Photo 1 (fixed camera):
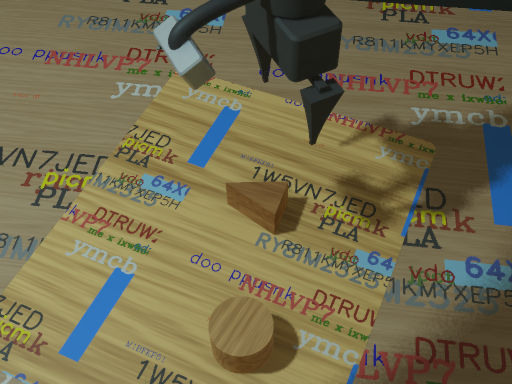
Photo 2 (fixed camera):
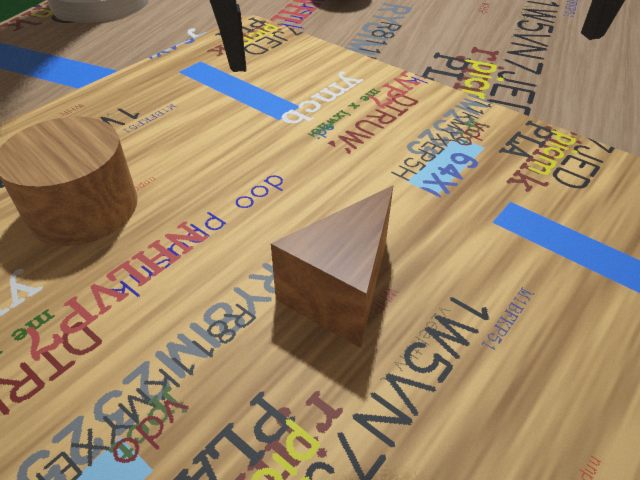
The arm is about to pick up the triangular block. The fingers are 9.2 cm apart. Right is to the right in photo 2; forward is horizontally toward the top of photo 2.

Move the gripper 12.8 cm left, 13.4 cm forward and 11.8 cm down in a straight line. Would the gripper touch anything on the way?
Yes
